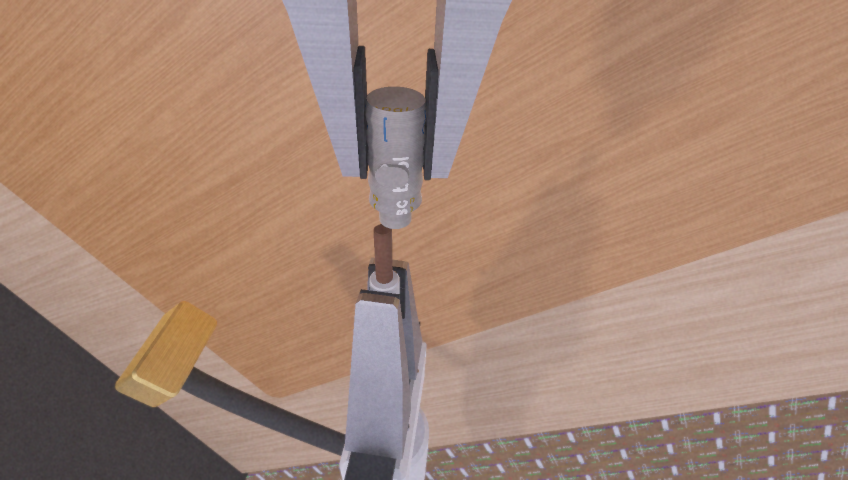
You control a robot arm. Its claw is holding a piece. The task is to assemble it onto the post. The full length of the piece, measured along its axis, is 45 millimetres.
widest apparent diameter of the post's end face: 16 px
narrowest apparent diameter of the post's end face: 10 px
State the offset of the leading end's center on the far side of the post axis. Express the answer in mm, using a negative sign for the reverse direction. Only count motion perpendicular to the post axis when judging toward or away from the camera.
-5
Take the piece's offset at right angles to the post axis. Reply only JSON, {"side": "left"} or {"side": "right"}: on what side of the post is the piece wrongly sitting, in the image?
{"side": "right"}
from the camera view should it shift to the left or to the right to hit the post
to the left
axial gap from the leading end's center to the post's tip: 9 mm
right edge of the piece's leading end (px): (411, 218)
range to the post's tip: 16.1 cm
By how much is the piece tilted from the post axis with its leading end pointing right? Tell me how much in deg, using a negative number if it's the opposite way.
-0.6
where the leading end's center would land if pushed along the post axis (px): (395, 238)
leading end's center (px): (395, 219)
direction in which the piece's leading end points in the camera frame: [-0.06, 0.74, 0.67]
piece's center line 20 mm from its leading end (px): (395, 171)
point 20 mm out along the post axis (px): (381, 185)
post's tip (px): (382, 229)
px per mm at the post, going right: 2.7
